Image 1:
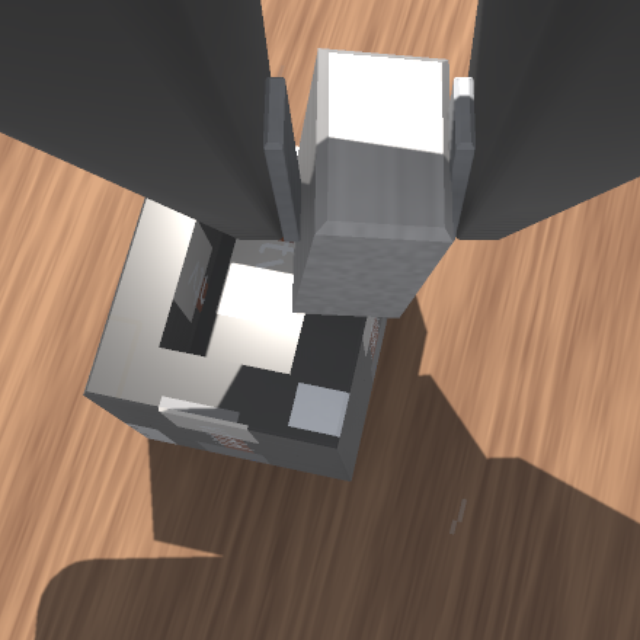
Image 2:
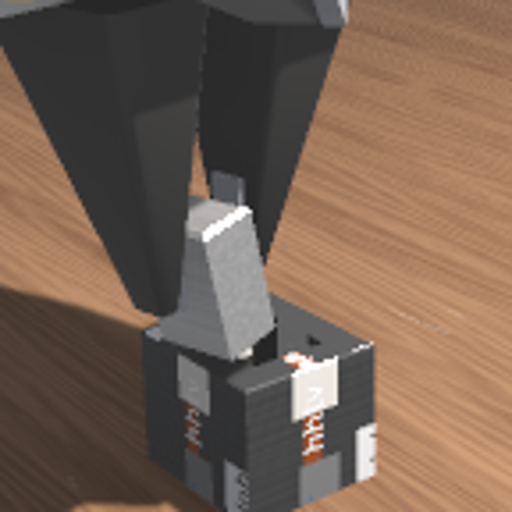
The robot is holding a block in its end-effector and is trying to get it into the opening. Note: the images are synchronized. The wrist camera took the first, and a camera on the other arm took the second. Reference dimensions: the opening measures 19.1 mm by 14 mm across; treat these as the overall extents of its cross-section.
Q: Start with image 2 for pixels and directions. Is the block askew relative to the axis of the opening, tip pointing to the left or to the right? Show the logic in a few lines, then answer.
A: Tip at x=219, y=337
20 mm back along its center line: x=195, y=232
If it were straight, that would be at x=215, y=224
The difference has a component of 20.4 px to the left
At about 6.35 px/mm, that's 20.4 / 6.35 = 3.2 mm
Its rear end leans asin(3.2 / 20) = 9° that way, so its tip points to the right
Answer: right

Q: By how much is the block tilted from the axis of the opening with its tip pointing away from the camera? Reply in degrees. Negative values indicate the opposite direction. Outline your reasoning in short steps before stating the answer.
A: If it were straight, the block would be seen about 65° from end-on
It's seen about 59° from end-on
Its rear end leans 65 - 59 = 6° nearer to the camera, so its tip points further from the camera
Answer: 6

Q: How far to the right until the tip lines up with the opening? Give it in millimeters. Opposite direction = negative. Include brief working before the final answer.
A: Tip at x=219, y=337, opening at x=257, y=336
Gap along the axis ≈ 4.3 mm
Pushed straight in, it lands at x=220, y=360
Its miss has a component of 37.4 px to the left
Scale that way ≈ 5.98 px/mm
Offset = 37.4 / 5.98 = 6.3 mm
Answer: 6.3

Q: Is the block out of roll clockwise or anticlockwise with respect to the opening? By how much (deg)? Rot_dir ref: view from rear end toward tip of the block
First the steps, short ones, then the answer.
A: Across its tip, its midline runs from x=201, y=351 to x=238, y=323
Matched to the opening, that would run from x=197, y=349 to x=242, y=325
So it's rolled about 12° anticlockwise
Answer: 12° anticlockwise

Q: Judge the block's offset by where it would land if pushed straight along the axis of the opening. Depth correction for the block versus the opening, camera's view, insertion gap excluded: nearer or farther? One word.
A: farther

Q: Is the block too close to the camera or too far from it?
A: Too close
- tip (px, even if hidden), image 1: x=345, y=243
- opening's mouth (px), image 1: x=246, y=275
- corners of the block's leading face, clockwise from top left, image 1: x=303, y=176, x=388, y=182, x=389, y=311, x=300, y=307
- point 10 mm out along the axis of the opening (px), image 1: x=229, y=239
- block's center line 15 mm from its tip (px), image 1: x=368, y=184
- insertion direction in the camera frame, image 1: [0.04, 0.30, 0.95]
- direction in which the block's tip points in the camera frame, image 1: [-0.16, 0.26, 0.95]
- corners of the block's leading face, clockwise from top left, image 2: x=170, y=341, x=208, y=314, x=269, y=332, x=232, y=361
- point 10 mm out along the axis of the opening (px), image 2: x=256, y=283
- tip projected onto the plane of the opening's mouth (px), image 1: x=348, y=258

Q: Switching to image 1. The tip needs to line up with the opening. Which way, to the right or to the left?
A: left
